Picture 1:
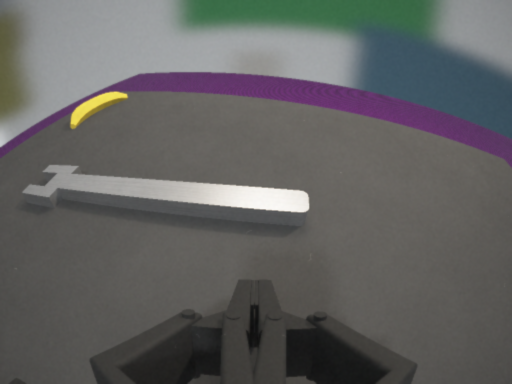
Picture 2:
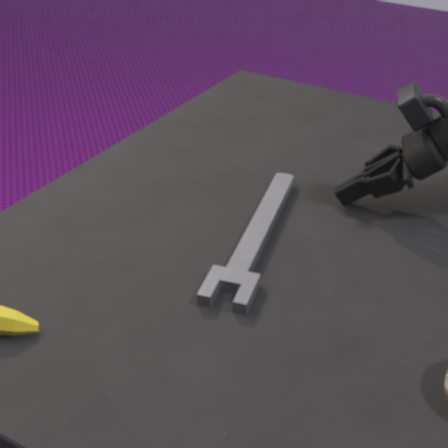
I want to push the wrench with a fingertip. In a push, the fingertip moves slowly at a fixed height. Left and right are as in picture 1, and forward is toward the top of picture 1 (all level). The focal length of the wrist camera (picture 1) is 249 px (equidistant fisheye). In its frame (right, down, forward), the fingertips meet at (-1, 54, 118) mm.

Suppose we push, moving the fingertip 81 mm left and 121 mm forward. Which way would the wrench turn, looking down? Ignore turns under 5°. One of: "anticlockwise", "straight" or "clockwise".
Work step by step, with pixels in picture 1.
The push goes from (254, 298) to (164, 167).
In picture 1, it goes mostly up.
The center of mass is at (121, 192).
The push's line passes right of the center of mass.
Pushing up, right of the center of mass, turns it counterclockwise.
Answer: anticlockwise

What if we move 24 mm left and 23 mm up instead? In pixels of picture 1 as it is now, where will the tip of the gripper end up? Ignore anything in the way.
(201, 273)

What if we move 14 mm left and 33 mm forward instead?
(231, 248)
